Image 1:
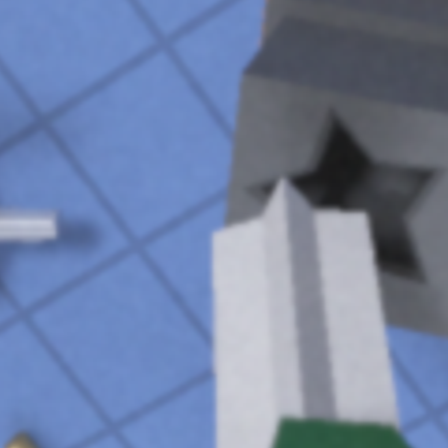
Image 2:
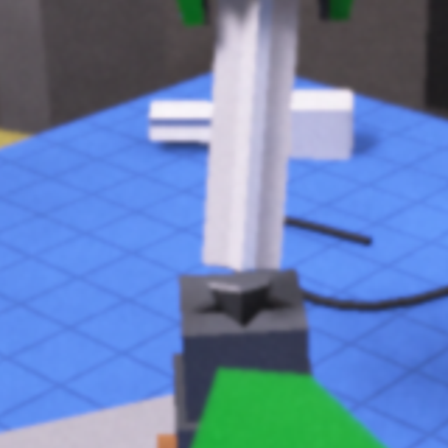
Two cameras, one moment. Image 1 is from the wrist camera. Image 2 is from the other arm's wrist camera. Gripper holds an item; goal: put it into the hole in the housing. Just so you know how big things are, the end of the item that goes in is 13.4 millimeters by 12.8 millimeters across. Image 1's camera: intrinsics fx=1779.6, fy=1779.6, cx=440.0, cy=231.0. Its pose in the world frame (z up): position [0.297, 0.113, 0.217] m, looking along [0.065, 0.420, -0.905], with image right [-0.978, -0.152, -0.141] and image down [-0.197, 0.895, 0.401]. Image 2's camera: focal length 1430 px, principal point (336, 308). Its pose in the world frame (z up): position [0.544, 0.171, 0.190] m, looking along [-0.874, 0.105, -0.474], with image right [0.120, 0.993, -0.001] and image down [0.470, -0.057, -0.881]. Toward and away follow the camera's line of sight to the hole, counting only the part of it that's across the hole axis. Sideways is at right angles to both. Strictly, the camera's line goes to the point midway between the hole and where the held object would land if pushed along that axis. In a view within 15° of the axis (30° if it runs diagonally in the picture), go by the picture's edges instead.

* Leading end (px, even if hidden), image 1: (292, 240)
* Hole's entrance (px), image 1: (350, 209)
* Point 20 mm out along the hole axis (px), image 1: (304, 305)
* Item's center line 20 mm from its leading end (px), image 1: (304, 378)
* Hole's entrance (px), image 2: (241, 301)
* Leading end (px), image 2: (241, 267)
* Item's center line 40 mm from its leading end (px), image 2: (256, 35)
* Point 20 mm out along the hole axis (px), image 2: (237, 199)
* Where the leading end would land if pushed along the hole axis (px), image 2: (242, 310)
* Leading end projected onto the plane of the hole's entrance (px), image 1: (312, 202)
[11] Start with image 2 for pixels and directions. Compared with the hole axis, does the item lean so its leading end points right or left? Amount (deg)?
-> Left, 5.8°
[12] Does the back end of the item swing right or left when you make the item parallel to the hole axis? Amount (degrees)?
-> Left, 5.8°
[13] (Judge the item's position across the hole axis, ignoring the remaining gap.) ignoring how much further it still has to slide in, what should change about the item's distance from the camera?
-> make it farther
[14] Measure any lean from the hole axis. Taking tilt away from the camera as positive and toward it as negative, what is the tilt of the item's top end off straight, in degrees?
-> +16.4°
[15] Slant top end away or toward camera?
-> toward
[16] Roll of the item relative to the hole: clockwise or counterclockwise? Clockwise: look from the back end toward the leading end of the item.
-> Clockwise
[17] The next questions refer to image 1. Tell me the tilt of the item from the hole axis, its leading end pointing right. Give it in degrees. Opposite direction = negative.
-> -17.3
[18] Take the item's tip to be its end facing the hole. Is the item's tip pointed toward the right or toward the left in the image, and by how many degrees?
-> Toward the left, 17.3°
